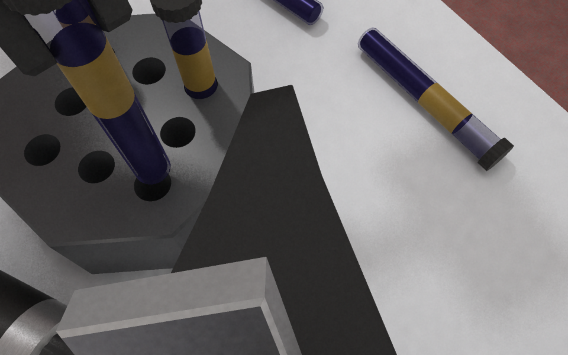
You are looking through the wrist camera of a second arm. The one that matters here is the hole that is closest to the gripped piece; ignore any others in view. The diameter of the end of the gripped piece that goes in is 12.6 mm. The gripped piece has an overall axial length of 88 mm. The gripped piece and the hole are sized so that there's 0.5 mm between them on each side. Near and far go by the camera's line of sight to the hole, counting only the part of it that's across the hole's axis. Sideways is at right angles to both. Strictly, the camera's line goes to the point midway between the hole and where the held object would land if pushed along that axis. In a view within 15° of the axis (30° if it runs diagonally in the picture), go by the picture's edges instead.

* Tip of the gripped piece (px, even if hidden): (153, 169)
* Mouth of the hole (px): (152, 184)
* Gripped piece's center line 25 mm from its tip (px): (131, 133)
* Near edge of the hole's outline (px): (161, 198)
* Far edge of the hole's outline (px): (144, 170)
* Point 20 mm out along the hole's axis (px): (136, 159)
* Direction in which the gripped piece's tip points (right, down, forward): [0.02, 0.42, 0.91]

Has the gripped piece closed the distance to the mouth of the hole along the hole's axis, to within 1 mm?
No
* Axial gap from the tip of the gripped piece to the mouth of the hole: 8.6 mm
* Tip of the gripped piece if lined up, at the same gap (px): (146, 174)
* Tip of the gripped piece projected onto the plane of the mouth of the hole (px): (159, 179)
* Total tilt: 0°
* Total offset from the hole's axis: 3.0 mm
